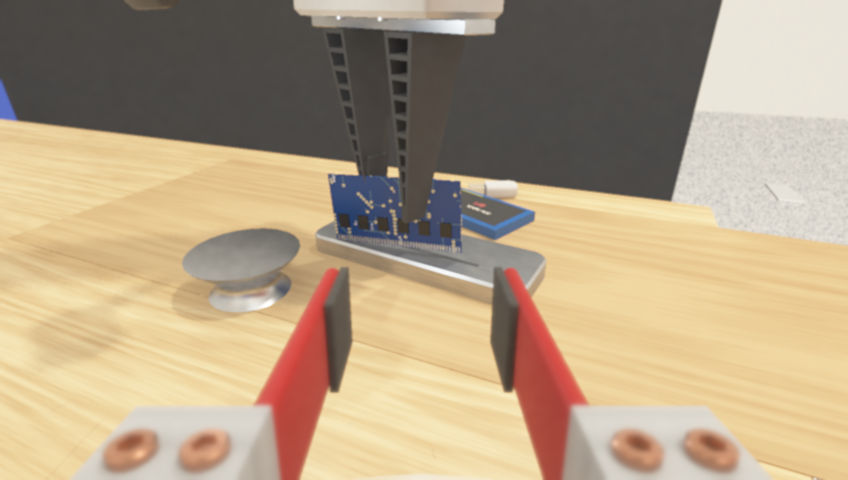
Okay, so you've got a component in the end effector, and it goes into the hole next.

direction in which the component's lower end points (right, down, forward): [0.05, 0.91, 0.42]
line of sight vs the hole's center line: 62 degrees
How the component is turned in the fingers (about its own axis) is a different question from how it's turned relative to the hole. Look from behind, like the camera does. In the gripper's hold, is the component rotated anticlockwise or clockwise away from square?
It's rotated anticlockwise by 26 degrees.
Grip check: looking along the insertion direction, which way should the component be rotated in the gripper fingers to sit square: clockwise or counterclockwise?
Clockwise
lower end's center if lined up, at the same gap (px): x=415, y=245
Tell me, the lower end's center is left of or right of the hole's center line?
left
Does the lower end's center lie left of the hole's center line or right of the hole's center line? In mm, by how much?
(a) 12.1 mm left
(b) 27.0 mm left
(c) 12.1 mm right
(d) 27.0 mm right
a
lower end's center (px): x=396, y=245
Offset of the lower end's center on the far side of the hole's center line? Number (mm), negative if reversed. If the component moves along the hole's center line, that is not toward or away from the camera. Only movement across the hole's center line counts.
1.3
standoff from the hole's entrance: 2.4 mm
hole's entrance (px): x=415, y=249
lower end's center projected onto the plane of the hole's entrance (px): x=396, y=248
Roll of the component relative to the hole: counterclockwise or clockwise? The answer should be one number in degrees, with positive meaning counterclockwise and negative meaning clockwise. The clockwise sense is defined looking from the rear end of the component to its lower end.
10
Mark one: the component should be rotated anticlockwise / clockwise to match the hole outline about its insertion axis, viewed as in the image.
clockwise
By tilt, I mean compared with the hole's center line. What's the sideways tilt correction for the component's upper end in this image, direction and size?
Right, 2°
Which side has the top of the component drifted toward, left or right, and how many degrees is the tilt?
Left, 2°
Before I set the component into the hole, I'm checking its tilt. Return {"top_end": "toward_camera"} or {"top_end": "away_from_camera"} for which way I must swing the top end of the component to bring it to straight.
{"top_end": "toward_camera"}
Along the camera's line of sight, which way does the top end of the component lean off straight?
Away from the camera
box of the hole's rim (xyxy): [359, 233, 478, 266]
